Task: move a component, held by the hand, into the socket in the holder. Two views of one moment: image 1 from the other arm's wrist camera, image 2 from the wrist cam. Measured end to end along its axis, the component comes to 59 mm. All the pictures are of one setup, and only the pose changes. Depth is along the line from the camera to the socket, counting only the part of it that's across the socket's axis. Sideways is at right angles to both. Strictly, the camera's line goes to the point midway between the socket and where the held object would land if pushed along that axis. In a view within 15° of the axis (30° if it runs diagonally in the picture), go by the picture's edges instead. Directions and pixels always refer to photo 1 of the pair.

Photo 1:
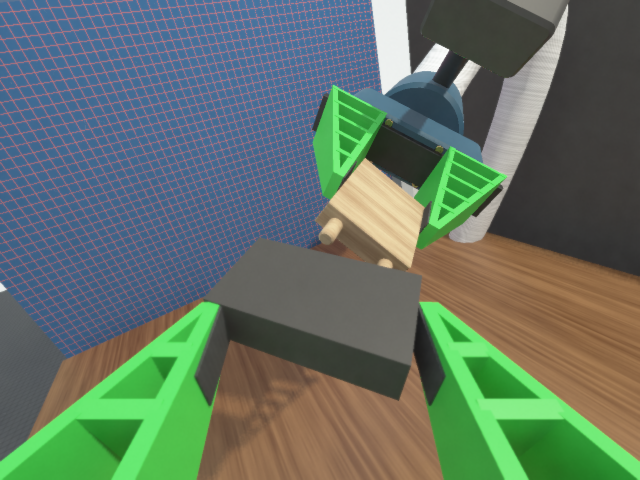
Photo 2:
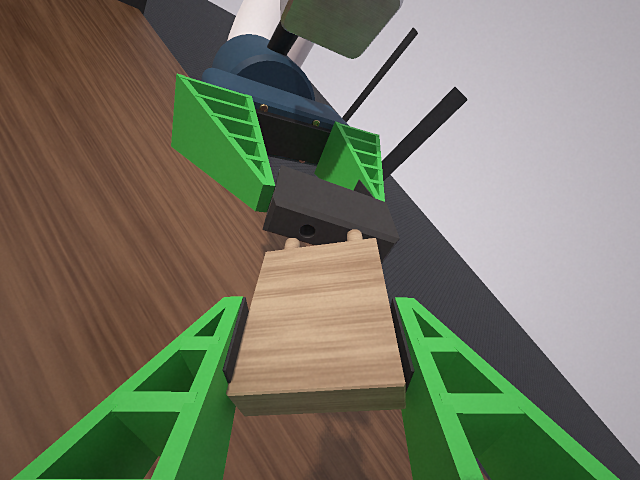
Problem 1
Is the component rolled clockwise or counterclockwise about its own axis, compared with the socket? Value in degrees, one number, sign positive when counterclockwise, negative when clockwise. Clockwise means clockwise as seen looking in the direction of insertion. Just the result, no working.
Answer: 32
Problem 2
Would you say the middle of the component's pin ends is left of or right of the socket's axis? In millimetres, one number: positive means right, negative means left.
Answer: 5.3
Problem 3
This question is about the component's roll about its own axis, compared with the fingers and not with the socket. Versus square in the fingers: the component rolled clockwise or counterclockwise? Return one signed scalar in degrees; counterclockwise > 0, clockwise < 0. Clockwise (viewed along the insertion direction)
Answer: 11
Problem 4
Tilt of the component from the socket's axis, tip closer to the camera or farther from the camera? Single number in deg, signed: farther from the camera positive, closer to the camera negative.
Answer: 0
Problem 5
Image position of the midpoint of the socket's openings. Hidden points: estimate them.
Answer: [330, 270]
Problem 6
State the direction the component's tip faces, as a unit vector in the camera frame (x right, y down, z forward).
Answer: [-0.38, 0.54, -0.75]

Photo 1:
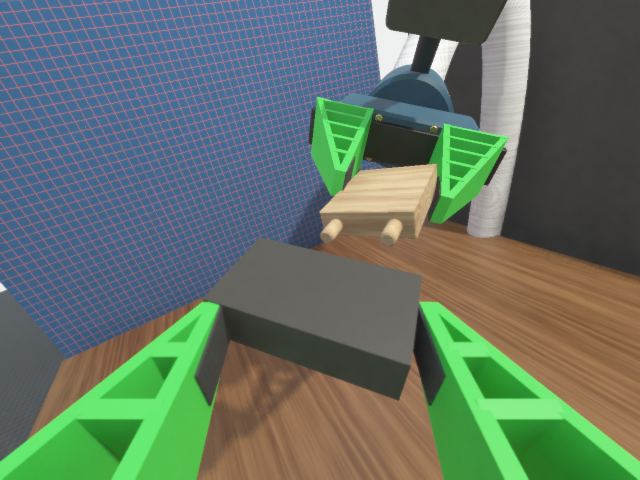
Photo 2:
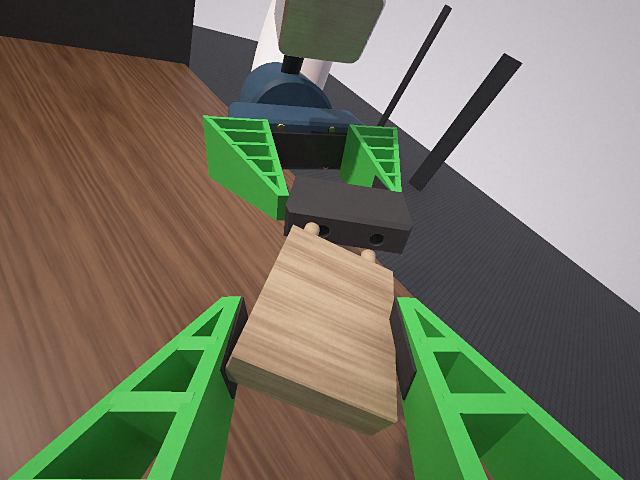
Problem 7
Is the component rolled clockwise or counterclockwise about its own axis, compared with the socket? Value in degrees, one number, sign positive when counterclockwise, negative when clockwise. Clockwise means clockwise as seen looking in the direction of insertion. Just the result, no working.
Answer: -16
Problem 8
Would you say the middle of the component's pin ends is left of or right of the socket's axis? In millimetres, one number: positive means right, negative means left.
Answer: 2.8
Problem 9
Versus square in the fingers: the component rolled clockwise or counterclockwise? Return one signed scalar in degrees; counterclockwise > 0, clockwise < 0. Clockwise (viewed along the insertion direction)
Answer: -23
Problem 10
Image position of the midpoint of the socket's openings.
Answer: [330, 270]
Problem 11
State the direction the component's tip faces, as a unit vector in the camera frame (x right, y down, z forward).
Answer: [-0.45, 0.53, -0.72]

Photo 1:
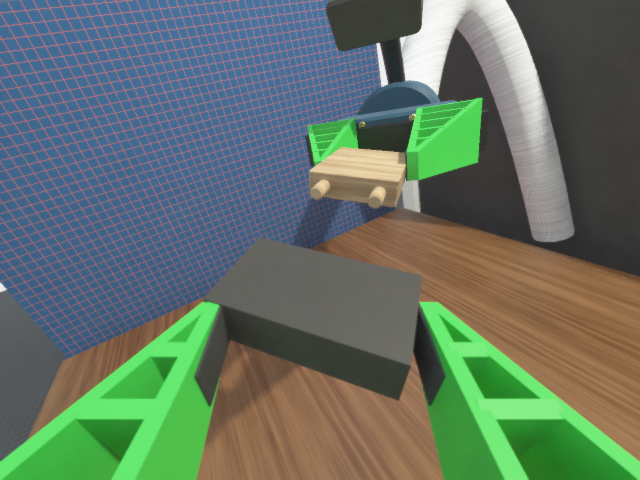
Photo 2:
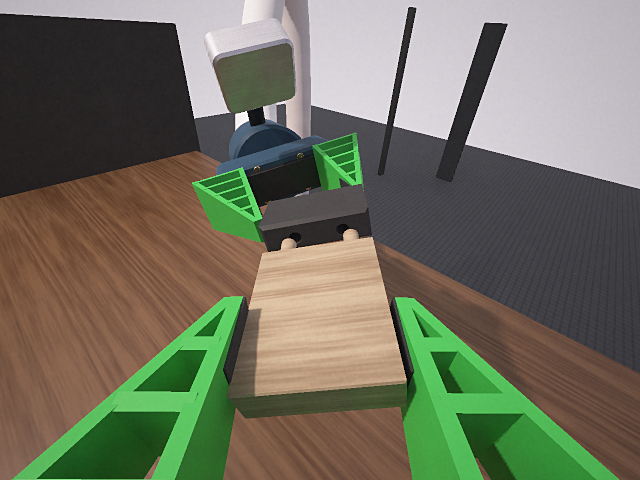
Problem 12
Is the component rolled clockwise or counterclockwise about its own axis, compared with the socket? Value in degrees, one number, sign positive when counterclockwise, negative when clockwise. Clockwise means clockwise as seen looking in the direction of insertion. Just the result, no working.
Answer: -2
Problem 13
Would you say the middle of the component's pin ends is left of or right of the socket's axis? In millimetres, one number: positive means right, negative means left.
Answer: -8.7
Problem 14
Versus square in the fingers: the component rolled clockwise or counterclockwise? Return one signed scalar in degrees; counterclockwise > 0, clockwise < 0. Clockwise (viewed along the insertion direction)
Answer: 11
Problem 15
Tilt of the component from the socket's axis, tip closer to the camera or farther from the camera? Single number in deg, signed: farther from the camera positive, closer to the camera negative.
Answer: -5
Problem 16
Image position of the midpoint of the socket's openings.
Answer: [330, 270]
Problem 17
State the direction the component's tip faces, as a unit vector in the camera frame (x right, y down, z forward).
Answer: [-0.35, 0.47, -0.81]
